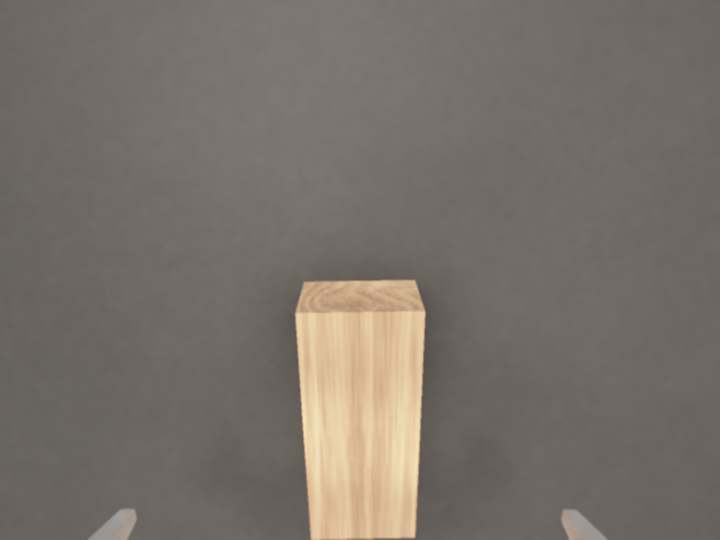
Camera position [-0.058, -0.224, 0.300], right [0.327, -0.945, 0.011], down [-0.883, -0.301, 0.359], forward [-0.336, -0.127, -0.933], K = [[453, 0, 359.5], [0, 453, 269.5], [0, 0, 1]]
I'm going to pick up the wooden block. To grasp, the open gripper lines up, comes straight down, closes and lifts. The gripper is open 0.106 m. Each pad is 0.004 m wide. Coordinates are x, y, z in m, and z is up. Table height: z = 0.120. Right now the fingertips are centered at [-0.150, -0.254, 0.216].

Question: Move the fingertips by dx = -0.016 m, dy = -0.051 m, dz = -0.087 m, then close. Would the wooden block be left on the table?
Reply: Yes

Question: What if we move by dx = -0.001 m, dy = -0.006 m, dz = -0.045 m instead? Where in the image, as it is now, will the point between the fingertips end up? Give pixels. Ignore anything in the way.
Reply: [365, 407]

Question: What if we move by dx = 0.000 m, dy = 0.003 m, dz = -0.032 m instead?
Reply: [342, 424]
